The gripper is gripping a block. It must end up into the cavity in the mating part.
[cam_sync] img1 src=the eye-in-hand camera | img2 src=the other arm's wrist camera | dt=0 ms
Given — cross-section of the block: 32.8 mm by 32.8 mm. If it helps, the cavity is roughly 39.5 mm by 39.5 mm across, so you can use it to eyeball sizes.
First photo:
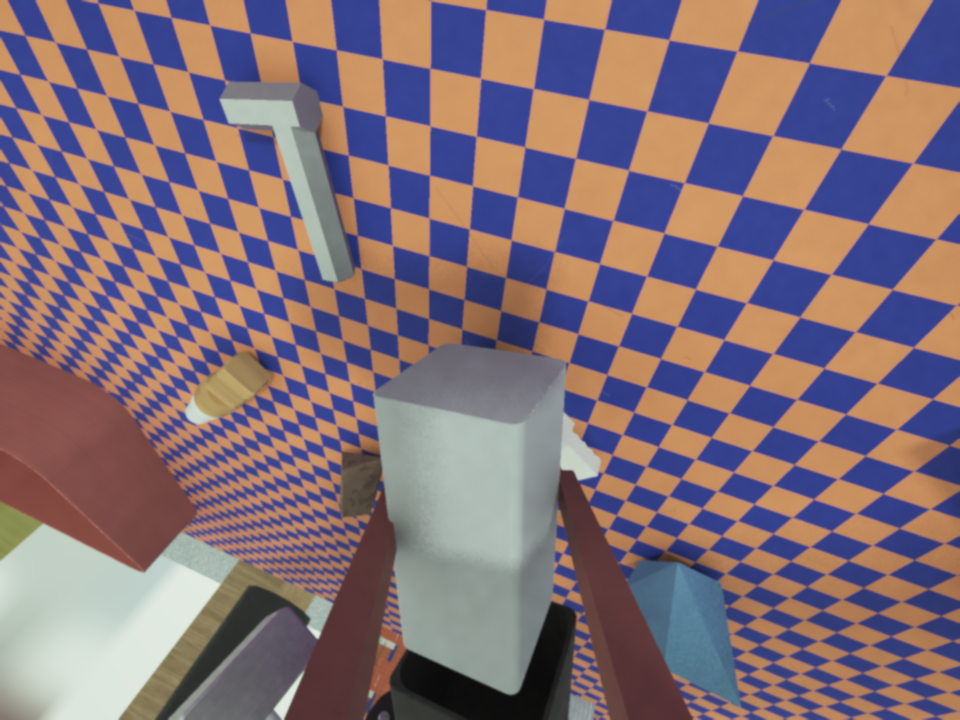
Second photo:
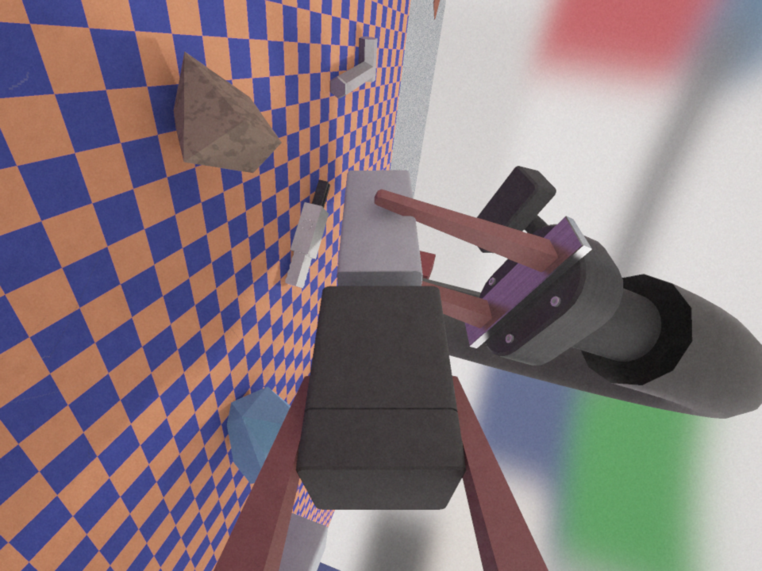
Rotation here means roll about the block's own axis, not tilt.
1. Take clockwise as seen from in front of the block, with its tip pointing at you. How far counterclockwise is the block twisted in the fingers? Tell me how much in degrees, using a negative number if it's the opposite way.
25

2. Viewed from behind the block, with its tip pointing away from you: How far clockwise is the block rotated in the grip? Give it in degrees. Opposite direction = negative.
25

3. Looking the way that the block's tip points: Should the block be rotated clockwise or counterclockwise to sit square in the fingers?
Counterclockwise

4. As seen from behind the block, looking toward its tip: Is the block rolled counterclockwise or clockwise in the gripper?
Clockwise
